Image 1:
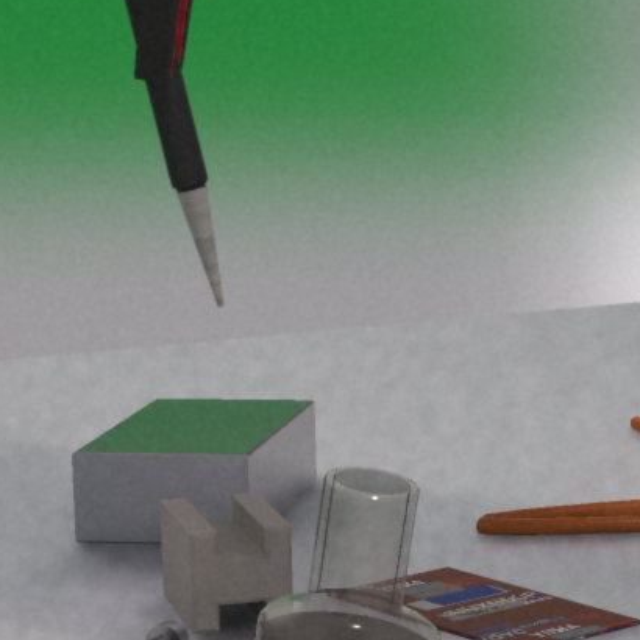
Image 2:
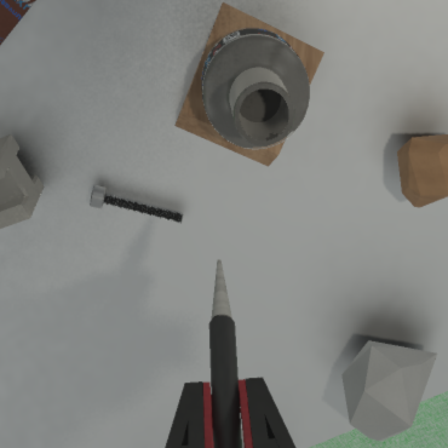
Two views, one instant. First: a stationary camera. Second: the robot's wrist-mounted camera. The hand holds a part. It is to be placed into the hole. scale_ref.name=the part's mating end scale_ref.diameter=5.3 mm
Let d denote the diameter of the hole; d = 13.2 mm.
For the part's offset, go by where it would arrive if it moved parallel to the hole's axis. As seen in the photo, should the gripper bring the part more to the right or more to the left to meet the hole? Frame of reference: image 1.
It should bring it more to the right.

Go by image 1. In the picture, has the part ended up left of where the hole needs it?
Yes

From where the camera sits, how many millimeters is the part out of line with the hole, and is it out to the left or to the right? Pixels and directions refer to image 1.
29.5 mm, to the left

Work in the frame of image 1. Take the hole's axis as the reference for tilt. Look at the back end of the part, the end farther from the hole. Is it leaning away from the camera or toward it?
Away

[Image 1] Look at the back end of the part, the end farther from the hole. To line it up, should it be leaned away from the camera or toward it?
Toward it

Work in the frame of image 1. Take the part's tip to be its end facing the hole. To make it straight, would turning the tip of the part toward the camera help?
No

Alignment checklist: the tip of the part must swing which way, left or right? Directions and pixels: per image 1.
left

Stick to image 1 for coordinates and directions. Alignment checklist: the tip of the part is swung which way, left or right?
right

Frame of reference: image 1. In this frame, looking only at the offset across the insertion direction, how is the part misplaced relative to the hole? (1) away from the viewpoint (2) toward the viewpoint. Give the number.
1

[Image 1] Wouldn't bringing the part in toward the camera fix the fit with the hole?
Yes

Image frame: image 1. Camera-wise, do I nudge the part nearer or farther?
nearer
